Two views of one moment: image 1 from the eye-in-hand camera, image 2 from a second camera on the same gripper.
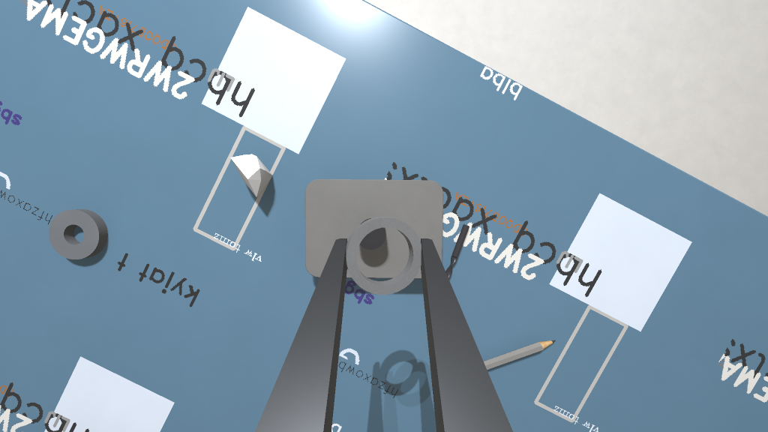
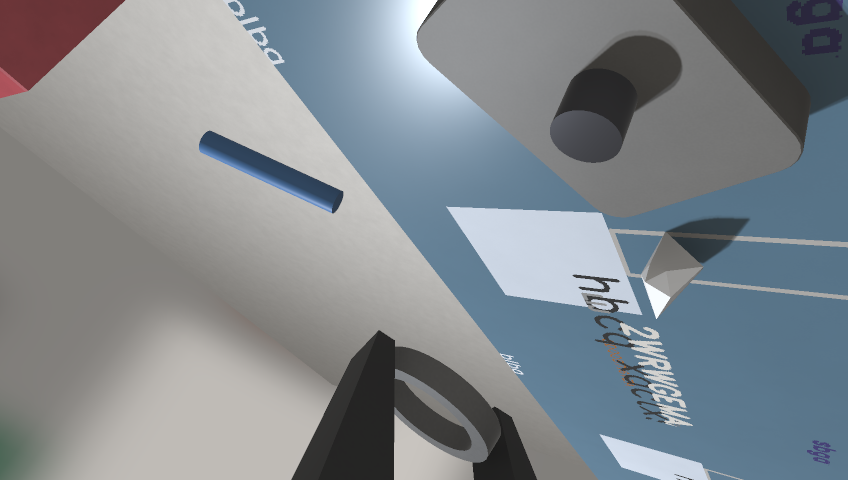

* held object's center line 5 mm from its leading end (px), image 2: (428, 411)
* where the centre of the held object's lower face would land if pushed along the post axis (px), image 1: (383, 232)
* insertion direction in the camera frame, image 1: [0.00, -0.05, 1.00]
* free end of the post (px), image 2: (585, 137)
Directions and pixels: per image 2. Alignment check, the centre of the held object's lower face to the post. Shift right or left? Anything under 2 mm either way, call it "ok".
right
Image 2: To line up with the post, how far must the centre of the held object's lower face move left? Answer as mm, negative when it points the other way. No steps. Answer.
-8.6
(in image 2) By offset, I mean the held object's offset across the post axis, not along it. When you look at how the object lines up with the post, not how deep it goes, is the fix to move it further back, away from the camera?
Yes
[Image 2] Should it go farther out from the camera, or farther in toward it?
Farther out from the camera, 2.7 mm.
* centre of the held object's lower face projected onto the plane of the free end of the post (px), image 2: (560, 122)
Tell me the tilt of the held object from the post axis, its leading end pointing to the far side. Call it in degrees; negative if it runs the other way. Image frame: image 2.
8
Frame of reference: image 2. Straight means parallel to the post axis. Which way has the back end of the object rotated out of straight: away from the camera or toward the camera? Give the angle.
Toward the camera, 8°
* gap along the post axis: 89.4 mm
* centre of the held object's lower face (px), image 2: (440, 394)
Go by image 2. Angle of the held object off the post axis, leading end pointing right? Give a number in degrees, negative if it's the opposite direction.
11
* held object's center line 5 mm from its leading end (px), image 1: (385, 256)
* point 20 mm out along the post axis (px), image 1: (369, 238)
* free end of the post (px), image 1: (371, 234)
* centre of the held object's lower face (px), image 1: (382, 253)
